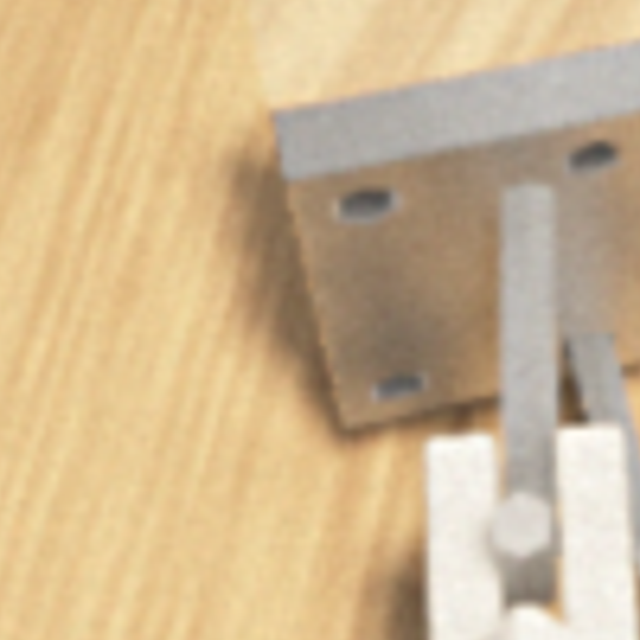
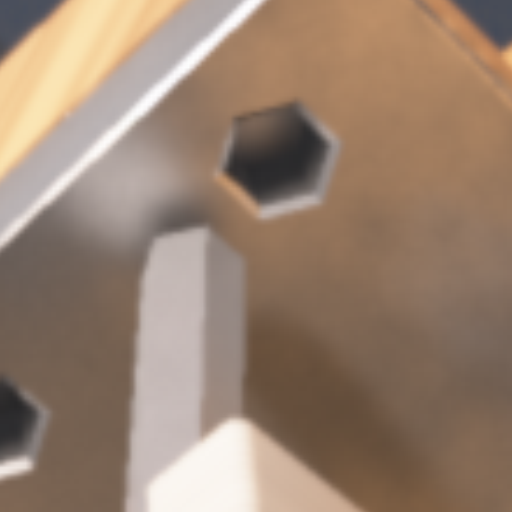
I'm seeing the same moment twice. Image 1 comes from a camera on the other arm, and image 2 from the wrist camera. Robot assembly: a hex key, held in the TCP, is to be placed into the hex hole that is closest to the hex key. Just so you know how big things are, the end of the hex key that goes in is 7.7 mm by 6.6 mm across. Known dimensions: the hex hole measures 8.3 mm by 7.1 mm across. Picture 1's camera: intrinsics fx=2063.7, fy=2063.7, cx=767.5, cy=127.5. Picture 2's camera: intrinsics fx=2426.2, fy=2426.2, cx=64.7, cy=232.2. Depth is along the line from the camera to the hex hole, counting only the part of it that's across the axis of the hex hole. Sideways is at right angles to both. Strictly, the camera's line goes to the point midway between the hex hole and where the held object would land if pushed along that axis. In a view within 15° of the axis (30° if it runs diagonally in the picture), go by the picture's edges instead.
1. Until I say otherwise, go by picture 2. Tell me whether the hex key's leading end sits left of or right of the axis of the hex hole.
Left
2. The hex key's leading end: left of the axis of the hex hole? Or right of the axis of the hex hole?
Left
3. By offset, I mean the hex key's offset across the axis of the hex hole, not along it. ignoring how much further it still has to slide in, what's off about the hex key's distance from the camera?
it's too far
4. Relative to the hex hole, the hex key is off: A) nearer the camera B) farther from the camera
B
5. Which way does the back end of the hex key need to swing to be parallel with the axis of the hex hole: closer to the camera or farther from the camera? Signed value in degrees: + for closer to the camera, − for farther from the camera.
5
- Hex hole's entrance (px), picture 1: [593, 159]
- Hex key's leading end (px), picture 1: [528, 194]
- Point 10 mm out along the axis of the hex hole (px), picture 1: [611, 223]
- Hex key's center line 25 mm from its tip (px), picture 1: [529, 369]
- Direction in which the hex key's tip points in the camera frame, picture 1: [-0.06, -0.86, 0.50]
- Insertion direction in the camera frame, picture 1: [-0.28, -0.83, 0.48]
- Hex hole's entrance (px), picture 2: [278, 160]
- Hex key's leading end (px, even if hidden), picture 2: [192, 266]
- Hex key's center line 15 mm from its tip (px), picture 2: [188, 384]
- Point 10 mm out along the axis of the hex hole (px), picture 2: [302, 211]
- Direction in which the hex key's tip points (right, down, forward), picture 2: [0.07, -0.52, 0.85]
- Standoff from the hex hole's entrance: 3.0 mm
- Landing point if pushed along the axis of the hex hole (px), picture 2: [187, 250]
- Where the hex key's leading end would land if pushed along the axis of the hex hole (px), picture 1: [523, 175]
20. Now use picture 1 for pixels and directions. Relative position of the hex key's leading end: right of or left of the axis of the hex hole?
Left
